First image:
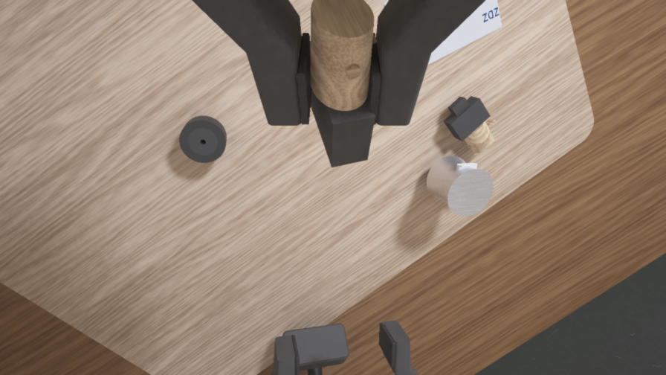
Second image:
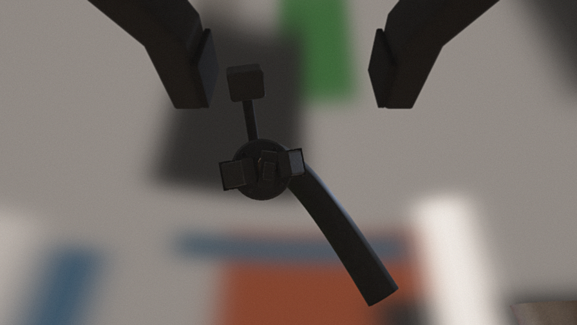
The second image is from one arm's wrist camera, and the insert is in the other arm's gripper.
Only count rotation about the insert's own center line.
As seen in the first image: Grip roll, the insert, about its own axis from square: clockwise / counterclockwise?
counterclockwise

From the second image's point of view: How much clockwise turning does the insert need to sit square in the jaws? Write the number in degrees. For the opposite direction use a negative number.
-16

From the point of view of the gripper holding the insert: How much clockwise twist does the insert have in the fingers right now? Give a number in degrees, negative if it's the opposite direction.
-16

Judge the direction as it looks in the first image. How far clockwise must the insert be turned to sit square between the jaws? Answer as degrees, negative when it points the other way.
16
